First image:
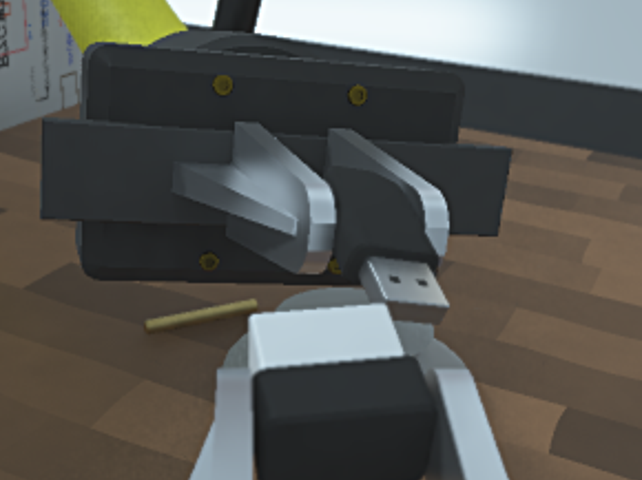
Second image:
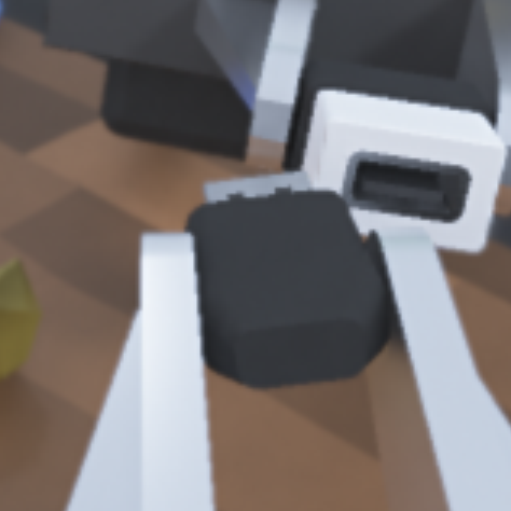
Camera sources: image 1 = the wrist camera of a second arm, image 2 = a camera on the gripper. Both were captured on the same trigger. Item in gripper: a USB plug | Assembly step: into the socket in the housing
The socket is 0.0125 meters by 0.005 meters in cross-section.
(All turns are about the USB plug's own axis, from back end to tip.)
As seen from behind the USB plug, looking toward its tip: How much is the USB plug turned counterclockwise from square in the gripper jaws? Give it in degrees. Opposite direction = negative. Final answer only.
6
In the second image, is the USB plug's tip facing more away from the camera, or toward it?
Away
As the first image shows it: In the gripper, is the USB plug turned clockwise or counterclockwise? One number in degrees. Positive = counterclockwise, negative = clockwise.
-6
